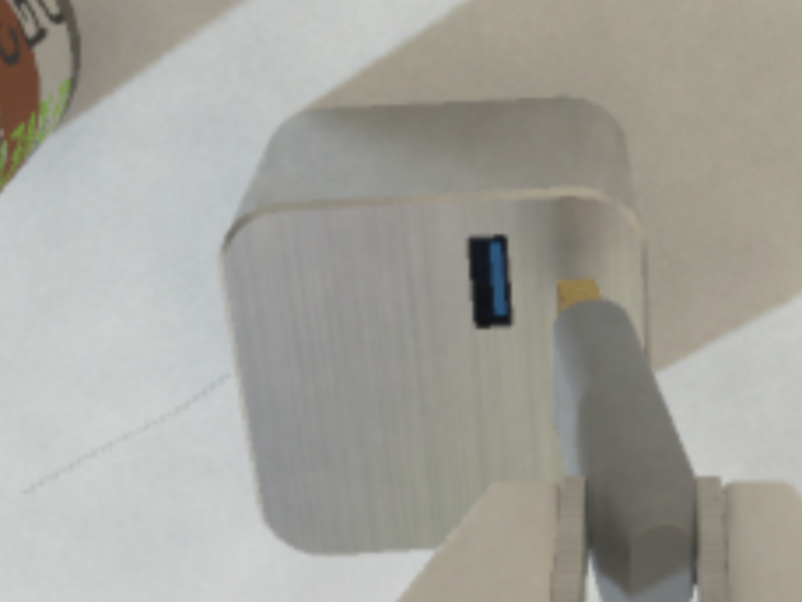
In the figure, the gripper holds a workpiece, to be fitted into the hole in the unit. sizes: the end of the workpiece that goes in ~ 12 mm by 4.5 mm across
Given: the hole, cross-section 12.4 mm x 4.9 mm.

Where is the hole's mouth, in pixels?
(490,282)
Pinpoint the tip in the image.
(576,325)
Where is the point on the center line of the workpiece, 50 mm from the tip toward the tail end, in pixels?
(660,578)
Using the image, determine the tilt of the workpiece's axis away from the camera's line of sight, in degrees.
27 degrees
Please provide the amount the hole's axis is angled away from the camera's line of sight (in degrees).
24 degrees
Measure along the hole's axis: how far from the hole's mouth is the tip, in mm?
11.0 mm
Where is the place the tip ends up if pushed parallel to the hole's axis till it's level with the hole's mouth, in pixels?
(573,286)
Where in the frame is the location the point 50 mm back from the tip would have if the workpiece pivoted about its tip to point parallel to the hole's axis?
(597,583)
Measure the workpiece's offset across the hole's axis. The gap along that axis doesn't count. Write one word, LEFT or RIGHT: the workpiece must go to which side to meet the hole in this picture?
LEFT
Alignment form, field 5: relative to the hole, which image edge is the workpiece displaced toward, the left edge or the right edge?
Right edge
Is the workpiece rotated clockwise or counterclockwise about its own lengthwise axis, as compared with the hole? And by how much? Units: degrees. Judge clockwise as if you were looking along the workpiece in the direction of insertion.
Clockwise, 1 degree
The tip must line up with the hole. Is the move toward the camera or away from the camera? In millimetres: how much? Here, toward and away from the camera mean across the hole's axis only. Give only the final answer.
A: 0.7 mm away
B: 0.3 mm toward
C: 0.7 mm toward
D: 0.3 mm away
C
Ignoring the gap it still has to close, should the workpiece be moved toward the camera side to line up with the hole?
Yes
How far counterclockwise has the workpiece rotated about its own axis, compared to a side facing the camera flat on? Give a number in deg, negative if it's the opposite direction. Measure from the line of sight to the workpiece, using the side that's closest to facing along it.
-15
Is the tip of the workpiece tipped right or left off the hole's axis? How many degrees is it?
Left, 6 degrees
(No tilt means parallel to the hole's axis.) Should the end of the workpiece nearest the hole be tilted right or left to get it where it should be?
right
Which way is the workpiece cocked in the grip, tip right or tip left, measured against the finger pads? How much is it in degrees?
Left, 11 degrees
